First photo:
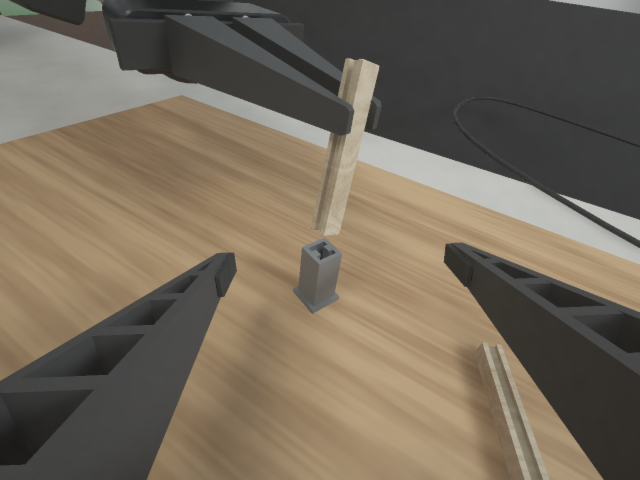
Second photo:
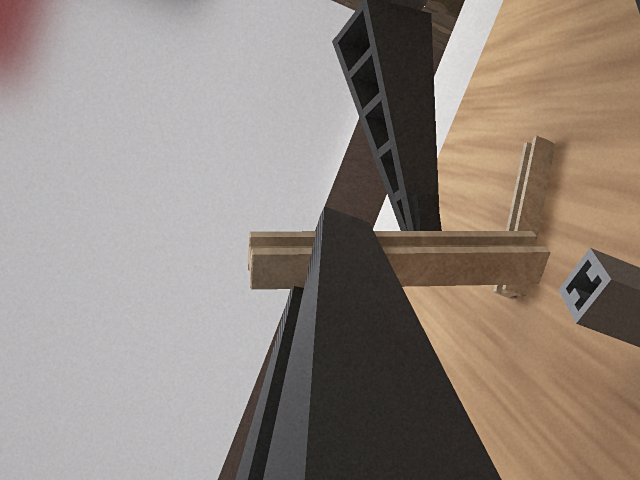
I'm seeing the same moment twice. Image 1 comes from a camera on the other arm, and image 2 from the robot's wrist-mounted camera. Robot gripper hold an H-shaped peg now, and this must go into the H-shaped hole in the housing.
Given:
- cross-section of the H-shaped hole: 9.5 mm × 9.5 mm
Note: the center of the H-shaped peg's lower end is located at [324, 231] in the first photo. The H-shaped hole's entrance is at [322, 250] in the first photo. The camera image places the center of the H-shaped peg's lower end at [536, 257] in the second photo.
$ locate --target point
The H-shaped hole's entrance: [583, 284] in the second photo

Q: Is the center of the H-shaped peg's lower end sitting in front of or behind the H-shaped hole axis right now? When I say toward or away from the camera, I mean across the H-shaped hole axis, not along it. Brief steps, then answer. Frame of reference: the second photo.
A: The second photo: tip at [536, 257], H-shaped hole at [583, 284]
The first photo: tip at [324, 231], H-shaped hole at [322, 250]
Let g be the gap along the axis, d the offset away from the second photo's camera, and s the offset downward in the second photo
s ≈ -2.2 mm
In the second photo it looks 11.8 mm out along the axis: 0.84 g + 0.54 d = 11.8
In the first photo it looks 0.0 mm across the axis (right is positive): 0.92 d + 0.4 s = 0.0
Solving: g = 13.4 mm, d = 1.0 mm
Answer: behind
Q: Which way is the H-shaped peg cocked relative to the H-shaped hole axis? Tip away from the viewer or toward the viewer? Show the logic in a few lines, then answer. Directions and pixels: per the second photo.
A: If it were straight, the H-shaped peg would be seen about 62° from end-on
It's seen about 59° from end-on
Its rear end leans 62 - 59 = 3° toward the viewer, so its tip points away from the viewer
Answer: away
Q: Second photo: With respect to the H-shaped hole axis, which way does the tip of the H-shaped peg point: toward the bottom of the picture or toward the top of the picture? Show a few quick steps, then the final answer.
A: Tip at [536, 257]
50 mm back along its center line: [332, 259]
If it were straight, that would be at [344, 182]
The difference has a component of 75.6 px toward the bottom of the picture
At about 4.46 px/mm, that's 75.6 / 4.46 = 17.0 mm
Its rear end leans asin(17.0 / 50) = 20° that way, so its tip points toward the top of the picture
Answer: up
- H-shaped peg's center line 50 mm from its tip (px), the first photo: [351, 113]
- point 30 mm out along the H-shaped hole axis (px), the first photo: [329, 197]
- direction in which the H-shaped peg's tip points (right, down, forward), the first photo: [-0.20, 0.91, 0.35]
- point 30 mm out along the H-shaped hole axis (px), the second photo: [473, 242]
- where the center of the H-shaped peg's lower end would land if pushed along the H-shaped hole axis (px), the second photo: [584, 275]
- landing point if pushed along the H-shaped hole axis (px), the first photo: [321, 253]
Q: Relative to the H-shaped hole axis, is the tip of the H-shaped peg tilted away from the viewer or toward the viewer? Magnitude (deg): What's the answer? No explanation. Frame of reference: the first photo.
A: toward, 20°
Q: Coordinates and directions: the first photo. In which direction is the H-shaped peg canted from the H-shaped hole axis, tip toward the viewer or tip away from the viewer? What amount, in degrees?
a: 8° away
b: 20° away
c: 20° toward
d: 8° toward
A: c
